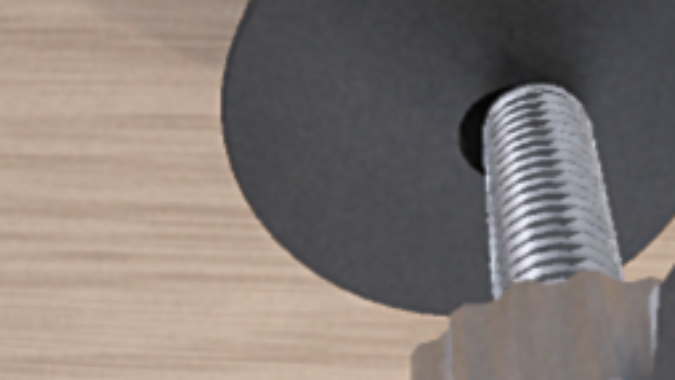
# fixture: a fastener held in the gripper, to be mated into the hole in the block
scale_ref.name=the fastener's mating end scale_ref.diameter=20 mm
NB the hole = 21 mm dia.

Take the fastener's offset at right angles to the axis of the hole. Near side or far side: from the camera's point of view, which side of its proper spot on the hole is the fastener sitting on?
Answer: Near side
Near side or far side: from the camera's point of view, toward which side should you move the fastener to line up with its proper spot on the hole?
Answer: Far side
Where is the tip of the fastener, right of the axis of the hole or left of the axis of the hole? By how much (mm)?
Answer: Right, 4.3 mm
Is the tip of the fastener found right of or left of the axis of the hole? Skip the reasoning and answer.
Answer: Right
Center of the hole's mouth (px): (514, 136)
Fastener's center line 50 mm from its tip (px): (560, 300)
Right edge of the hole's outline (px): (570, 129)
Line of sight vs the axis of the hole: 31°
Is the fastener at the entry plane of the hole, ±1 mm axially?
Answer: Yes
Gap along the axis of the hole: 0.1 mm
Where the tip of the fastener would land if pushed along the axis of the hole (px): (536, 127)
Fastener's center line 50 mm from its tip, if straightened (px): (560, 300)
